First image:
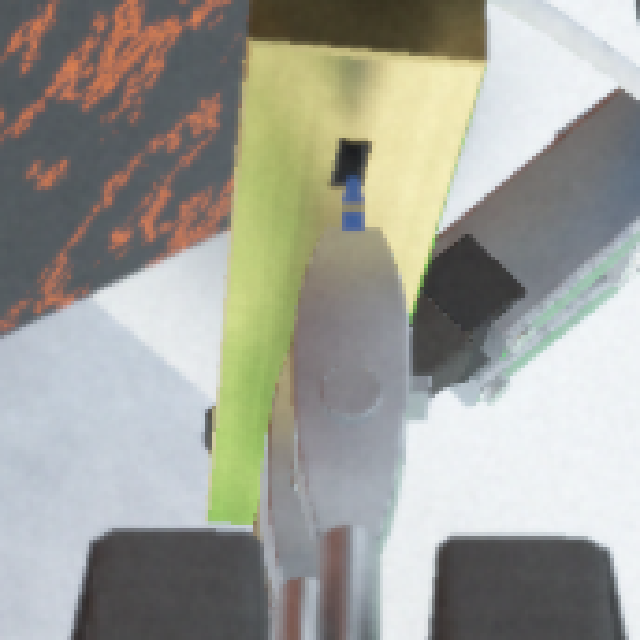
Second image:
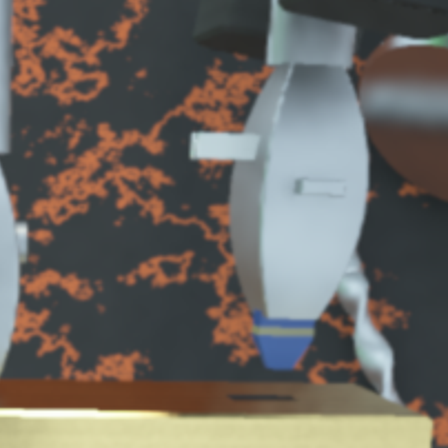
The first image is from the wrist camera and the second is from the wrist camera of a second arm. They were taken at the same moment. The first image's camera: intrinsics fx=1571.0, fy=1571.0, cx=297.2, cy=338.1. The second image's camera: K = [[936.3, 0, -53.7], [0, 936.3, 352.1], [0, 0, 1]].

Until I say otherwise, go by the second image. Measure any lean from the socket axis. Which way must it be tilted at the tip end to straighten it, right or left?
right
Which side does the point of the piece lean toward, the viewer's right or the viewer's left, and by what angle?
The viewer's left, 2°
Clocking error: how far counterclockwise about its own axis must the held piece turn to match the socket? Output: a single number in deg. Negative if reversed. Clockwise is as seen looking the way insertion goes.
-6
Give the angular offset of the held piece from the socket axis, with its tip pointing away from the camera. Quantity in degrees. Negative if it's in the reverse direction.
+1
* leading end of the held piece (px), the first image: [353, 187]
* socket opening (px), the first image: [350, 164]
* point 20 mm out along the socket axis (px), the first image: [340, 409]
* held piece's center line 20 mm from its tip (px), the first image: [350, 437]
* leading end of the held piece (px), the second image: [278, 368]
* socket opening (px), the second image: [261, 397]
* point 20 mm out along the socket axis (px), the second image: [275, 187]
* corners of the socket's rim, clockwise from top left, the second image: [229, 395], [287, 396], [294, 400], [234, 399]
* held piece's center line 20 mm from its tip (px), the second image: [300, 155]
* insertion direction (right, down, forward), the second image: [-0.01, 0.99, 0.16]
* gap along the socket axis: 2.9 mm
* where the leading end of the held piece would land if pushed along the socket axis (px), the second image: [276, 398]
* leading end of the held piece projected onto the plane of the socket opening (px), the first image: [354, 153]
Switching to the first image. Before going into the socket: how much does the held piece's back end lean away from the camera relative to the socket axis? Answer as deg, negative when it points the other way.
-1
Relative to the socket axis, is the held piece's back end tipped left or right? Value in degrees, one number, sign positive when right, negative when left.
+1
